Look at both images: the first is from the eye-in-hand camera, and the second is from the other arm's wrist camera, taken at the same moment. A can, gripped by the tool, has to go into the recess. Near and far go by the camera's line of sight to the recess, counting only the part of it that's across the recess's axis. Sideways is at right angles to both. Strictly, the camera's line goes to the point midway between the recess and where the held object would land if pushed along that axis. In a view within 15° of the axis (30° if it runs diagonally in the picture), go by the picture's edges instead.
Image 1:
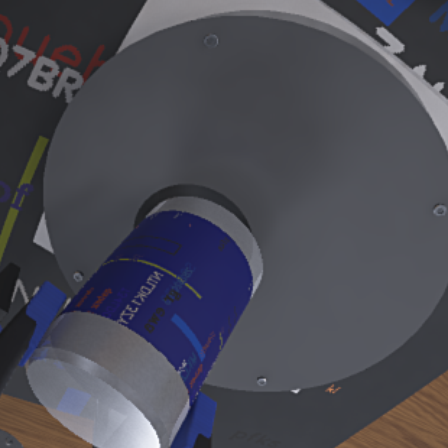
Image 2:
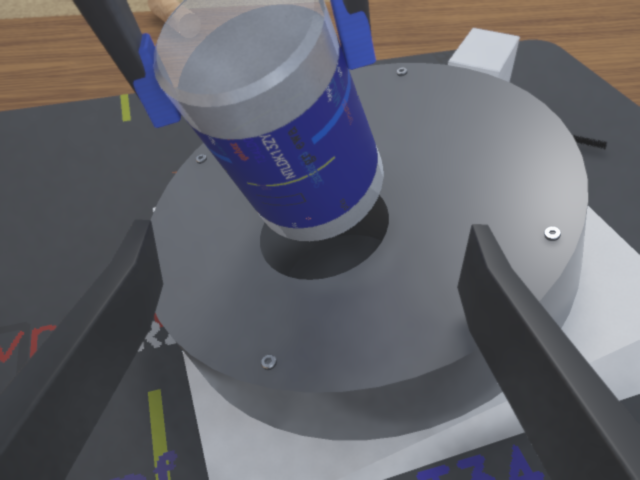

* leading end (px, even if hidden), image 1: [203, 250]
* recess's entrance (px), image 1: [191, 241]
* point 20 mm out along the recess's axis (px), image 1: [176, 269]
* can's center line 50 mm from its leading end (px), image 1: [131, 350]
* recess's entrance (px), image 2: [323, 226]
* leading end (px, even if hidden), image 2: [319, 184]
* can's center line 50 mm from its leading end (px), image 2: [267, 89]
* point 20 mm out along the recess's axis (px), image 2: [307, 186]
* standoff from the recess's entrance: 12.1 mm
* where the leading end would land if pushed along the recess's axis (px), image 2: [328, 208]
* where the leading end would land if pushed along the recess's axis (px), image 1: [211, 233]
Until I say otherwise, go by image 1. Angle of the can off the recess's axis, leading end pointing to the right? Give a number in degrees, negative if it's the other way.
8
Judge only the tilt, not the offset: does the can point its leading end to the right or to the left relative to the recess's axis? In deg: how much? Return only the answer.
right, 8°
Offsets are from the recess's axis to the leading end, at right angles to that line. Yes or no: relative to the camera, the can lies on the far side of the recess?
No
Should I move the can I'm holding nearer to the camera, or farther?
I should move it farther.
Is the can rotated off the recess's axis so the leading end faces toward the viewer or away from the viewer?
toward
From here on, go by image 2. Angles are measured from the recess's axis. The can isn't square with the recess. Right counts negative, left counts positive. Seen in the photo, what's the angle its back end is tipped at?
6°
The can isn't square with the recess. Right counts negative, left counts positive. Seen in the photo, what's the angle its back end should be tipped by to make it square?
-6°
